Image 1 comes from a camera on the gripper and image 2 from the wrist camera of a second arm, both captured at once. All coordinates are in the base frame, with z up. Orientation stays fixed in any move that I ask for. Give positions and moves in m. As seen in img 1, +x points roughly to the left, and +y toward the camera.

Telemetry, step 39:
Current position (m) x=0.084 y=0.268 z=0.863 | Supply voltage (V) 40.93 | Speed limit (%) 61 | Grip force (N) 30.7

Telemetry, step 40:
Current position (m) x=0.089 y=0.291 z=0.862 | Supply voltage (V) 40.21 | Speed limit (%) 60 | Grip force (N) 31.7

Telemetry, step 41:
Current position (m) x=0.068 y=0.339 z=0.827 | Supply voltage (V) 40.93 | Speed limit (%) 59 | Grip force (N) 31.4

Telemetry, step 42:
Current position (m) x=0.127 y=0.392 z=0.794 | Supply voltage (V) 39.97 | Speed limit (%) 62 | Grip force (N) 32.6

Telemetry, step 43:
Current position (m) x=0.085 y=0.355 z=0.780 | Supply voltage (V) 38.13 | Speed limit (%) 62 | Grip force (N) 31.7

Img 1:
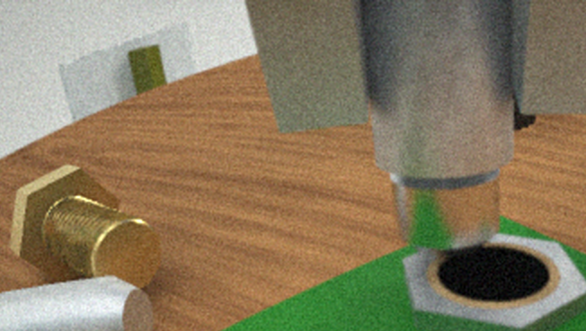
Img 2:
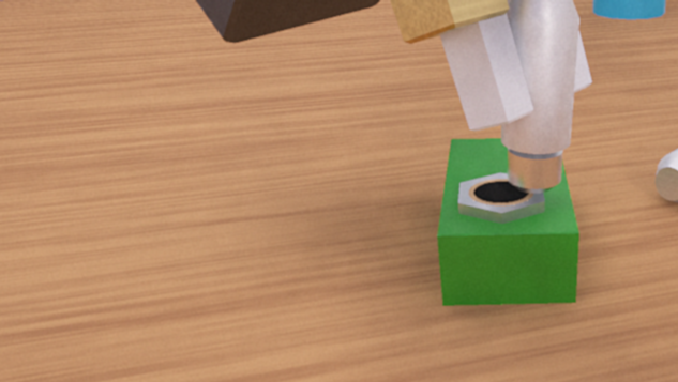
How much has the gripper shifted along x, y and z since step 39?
x=0.001 y=0.087 z=-0.083
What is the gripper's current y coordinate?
0.355
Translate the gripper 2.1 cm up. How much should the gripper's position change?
x=0.000 y=0.000 z=0.021
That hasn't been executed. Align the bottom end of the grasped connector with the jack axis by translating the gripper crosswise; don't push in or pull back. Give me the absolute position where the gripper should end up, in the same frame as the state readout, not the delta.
x=0.077 y=0.361 z=0.780
